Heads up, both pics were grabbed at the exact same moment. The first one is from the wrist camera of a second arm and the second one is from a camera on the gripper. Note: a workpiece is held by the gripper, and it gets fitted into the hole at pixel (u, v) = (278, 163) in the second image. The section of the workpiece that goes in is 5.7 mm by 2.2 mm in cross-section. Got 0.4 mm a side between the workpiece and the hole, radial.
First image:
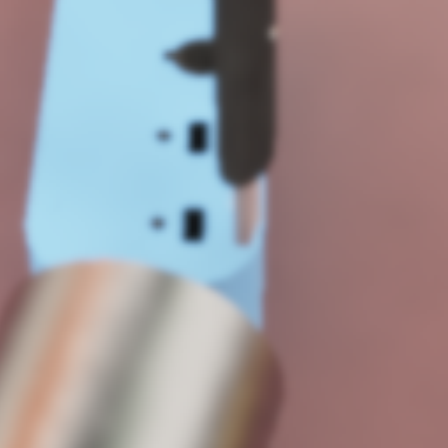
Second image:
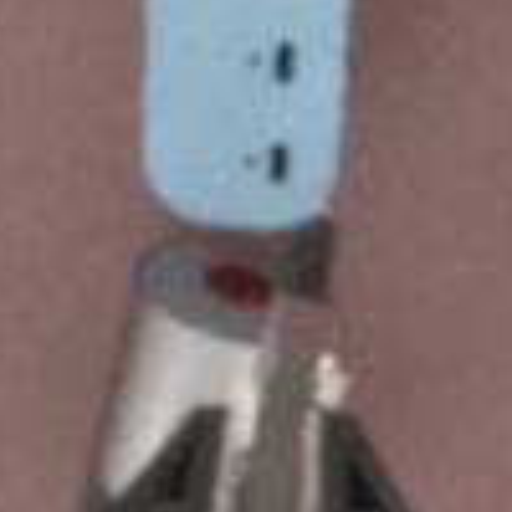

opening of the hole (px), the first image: (193, 225)
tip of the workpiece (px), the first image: (247, 230)
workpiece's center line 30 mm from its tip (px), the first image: (244, 9)
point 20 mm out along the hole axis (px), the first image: (191, 89)
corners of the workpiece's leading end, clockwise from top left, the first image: (244, 212), (263, 215), (249, 249), (231, 246)
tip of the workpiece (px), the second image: (318, 217)
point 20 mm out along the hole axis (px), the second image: (267, 217)
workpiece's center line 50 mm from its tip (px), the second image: (286, 399)
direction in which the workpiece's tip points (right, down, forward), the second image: [0.03, -0.27, 0.96]
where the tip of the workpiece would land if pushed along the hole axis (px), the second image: (319, 204)
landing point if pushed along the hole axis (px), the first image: (246, 261)
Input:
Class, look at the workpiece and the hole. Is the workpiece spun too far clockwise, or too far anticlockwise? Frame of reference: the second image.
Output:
clockwise
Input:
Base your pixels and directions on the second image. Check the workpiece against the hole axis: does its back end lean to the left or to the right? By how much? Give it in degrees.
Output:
left, 1 degree
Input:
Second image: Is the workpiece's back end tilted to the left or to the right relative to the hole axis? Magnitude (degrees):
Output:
left, 1 degree
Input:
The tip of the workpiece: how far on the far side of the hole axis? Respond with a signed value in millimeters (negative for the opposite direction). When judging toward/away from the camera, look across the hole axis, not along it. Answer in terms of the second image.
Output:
5.3
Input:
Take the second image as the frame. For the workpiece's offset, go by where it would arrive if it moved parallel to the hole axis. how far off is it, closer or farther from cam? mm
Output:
farther, 5.3 mm
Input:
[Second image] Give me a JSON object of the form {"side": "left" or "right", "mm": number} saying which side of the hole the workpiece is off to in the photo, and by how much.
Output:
{"side": "right", "mm": 6.9}
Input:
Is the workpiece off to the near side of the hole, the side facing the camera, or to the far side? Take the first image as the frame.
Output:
near
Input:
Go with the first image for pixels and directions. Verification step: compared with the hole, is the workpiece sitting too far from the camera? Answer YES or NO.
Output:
NO
